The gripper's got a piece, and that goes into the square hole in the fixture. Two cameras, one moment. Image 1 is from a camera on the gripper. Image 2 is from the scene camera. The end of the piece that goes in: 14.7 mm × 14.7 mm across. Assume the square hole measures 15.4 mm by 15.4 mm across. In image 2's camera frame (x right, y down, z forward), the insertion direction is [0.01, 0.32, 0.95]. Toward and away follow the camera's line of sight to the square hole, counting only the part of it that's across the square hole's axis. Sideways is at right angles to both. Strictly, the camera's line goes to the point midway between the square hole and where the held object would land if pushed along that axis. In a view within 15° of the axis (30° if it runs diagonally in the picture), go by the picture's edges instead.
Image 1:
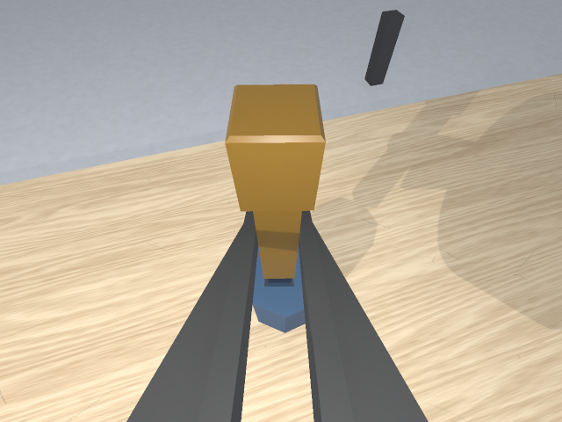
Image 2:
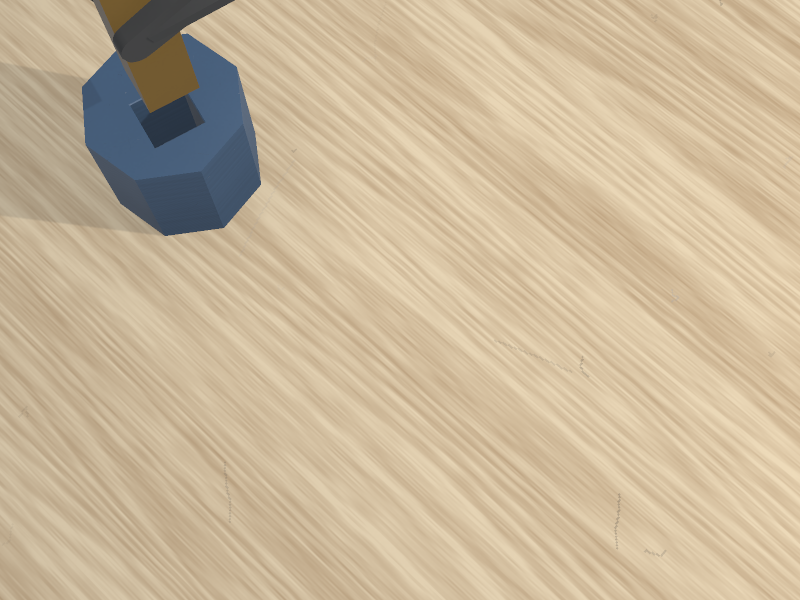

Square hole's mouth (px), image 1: (279, 272)
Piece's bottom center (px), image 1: (279, 263)
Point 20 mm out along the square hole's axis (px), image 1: (279, 256)
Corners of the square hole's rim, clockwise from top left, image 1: (265, 259), (293, 258), (294, 285), (264, 286)
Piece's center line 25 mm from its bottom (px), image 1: (278, 239)
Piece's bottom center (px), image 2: (162, 79)
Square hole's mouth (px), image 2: (166, 113)
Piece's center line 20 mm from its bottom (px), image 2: (145, 38)
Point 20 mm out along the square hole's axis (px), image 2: (151, 77)
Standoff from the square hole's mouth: 16.6 mm
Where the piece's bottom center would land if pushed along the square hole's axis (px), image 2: (174, 109)
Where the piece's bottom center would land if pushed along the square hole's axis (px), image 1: (279, 276)
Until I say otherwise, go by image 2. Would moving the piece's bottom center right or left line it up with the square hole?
Left
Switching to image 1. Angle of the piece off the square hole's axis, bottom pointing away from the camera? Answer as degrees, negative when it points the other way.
0.0
